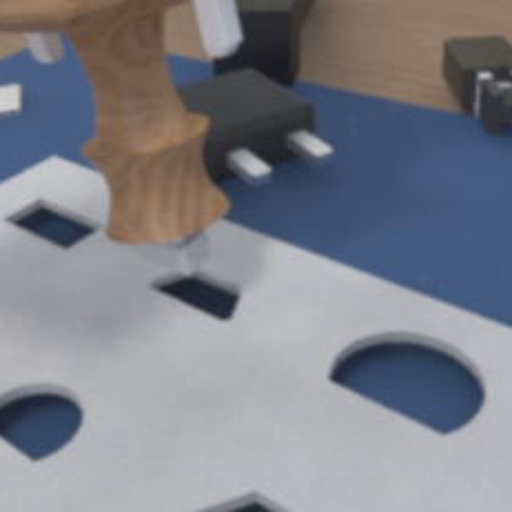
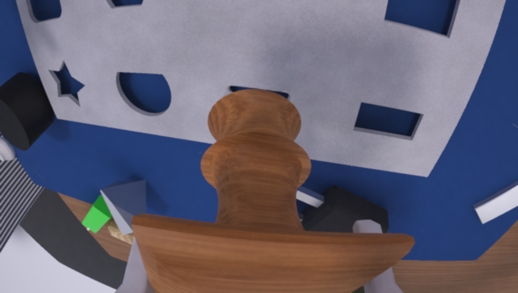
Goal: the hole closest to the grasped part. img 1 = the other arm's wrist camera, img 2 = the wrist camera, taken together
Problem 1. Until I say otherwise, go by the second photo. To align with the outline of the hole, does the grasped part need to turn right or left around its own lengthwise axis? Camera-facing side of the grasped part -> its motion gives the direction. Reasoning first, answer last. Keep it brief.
Across its tip, its midline runs from (224, 102) to (283, 112)
Matched to the hole, that would run from (223, 107) to (284, 107)
So it's rolled about 13° right
Answer: Left
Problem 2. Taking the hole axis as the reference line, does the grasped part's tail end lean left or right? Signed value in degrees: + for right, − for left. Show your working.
Tip at (254, 107)
50 mm back along its center line: (258, 235)
If it were straight, that would be at (208, 226)
The difference has a component of 49.5 px right
At about 4.26 px/mm, that's 49.5 / 4.26 = 11.6 mm
Its tail end leans asin(11.6 / 50) = 13° that way, so its tip points left
Answer: 13
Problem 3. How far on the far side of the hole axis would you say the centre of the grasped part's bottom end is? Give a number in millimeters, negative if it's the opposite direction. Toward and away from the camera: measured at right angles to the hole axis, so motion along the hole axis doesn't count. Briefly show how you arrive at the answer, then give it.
The second photo: tip at (254, 107), hole at (257, 101)
The first photo: tip at (177, 256), hole at (200, 289)
Let g be the gap along the axis, d the offset away from the second photo's camera, and s the offset to the right in the second photo
s ≈ -0.4 mm
In the second photo it looks 2.3 mm out along the axis: 0.57 g + 0.82 d = 2.3
In the first photo it looks 7.9 mm out along the axis: 0.81 g + 0.29 d + 0.51 s = 7.9
Solving: g = 12.0 mm, d = -5.5 mm
Answer: -5.5
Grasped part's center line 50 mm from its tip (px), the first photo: (120, 45)
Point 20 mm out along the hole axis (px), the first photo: (193, 217)
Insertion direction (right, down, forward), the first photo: [0.08, 0.89, 0.46]
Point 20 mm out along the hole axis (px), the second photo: (245, 132)
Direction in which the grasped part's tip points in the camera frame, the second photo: [-0.03, -0.70, 0.72]
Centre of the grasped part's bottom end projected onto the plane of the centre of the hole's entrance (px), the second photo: (260, 90)
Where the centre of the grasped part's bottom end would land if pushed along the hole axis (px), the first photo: (181, 299)
